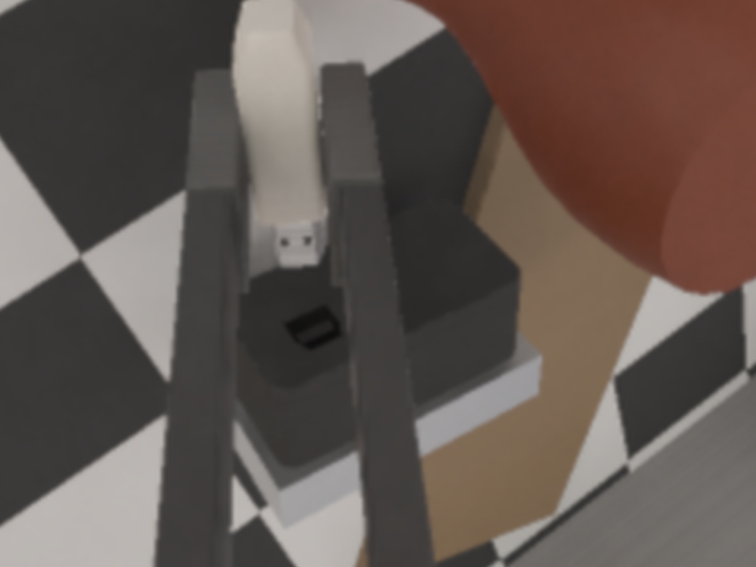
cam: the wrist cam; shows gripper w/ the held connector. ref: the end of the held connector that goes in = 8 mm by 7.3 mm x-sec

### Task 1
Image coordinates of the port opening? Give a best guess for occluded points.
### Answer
(315, 328)
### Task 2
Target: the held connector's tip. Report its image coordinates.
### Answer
(299, 249)
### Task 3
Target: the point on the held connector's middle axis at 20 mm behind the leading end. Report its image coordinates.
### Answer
(287, 157)
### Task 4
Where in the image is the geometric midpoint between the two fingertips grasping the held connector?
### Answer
(283, 118)
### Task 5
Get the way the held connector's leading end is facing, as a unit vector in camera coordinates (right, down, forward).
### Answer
[0.07, 0.78, 0.62]
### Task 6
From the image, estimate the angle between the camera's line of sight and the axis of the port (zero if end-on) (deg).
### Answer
42
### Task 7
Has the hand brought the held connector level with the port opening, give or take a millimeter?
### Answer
no
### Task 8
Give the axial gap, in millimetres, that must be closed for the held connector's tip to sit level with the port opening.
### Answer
19.5 mm
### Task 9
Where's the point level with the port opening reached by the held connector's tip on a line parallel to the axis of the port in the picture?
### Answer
(306, 332)
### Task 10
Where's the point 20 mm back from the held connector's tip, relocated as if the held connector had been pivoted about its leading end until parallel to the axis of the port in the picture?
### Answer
(291, 152)
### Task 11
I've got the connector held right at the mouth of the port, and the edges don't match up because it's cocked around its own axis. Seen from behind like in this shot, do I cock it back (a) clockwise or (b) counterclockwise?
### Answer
b
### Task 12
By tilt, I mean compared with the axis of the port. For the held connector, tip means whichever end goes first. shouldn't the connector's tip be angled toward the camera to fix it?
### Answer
yes
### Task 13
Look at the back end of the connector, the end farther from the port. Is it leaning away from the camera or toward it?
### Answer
Toward it
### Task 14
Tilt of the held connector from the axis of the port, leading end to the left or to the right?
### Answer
right
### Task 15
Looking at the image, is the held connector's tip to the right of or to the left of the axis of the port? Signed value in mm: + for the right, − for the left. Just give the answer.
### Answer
-1.5
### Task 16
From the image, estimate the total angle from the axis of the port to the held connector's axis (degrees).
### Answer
3
